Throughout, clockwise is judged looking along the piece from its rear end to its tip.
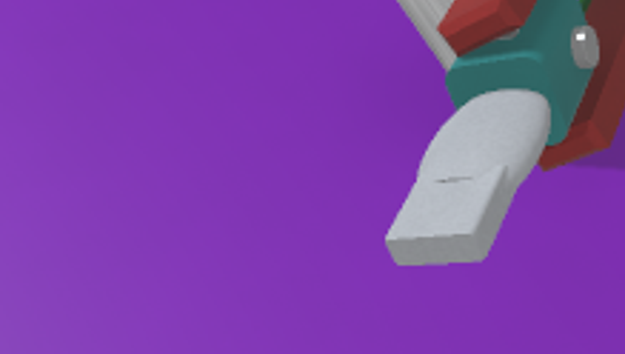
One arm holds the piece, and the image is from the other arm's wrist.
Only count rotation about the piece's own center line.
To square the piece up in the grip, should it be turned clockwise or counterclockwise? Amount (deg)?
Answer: 16° clockwise
